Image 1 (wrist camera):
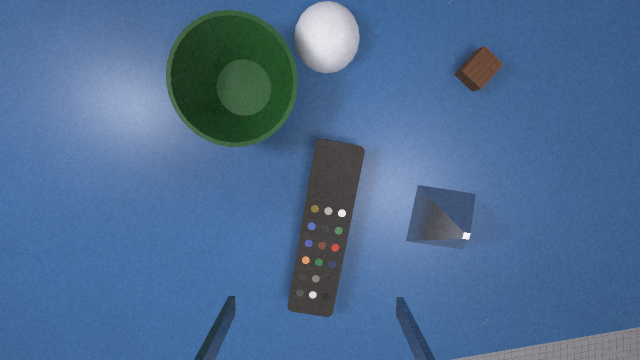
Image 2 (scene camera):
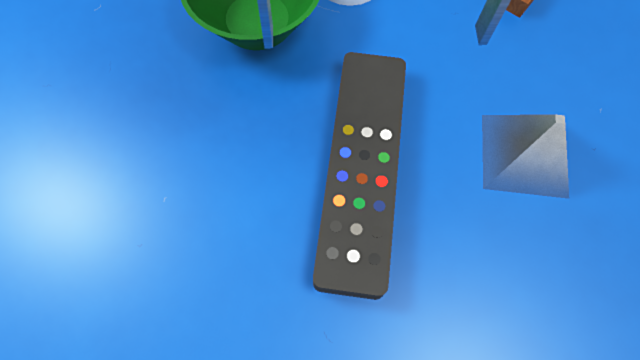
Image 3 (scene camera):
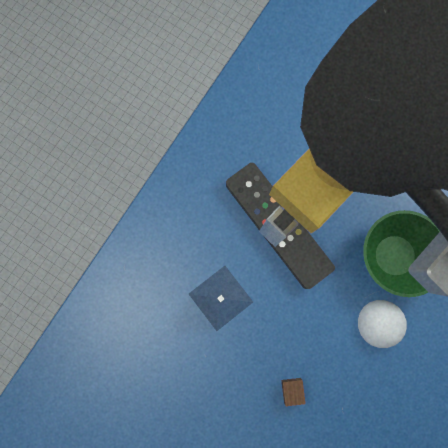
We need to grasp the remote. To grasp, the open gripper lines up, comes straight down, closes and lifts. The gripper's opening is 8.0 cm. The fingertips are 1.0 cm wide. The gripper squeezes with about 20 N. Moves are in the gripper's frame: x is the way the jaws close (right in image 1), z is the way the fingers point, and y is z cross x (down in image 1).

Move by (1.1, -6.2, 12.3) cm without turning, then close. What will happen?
It's held firmly, and lifts cleanly.

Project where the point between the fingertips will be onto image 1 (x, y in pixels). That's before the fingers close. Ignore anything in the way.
(330, 158)
